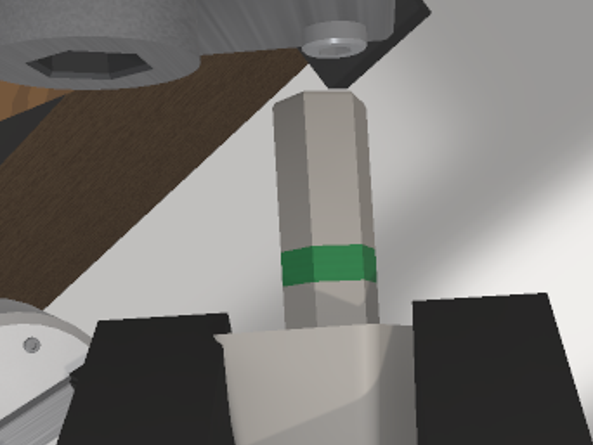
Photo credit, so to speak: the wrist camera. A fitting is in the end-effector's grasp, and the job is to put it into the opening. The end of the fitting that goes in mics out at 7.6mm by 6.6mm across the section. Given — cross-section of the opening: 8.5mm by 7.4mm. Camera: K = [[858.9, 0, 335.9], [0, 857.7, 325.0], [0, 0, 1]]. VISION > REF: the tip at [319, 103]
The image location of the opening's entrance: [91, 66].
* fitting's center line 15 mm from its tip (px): [330, 291]
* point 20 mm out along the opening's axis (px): [114, 335]
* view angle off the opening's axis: 76°
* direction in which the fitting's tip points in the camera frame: [-0.06, -1.00, 0.03]
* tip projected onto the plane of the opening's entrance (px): [317, 66]
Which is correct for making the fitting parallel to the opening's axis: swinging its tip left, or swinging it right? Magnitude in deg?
left, 1°
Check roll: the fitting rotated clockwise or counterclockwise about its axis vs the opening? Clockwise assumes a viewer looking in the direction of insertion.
counterclockwise
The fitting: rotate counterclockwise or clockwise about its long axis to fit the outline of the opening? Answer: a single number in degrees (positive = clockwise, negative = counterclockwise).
15
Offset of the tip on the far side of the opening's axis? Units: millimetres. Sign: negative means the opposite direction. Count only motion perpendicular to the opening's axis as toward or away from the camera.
2.6
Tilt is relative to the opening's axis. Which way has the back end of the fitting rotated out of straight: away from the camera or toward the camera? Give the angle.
Toward the camera, 6°
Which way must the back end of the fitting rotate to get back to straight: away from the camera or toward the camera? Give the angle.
Away from the camera, 6°
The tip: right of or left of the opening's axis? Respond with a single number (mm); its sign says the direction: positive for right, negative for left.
17.1
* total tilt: 6°
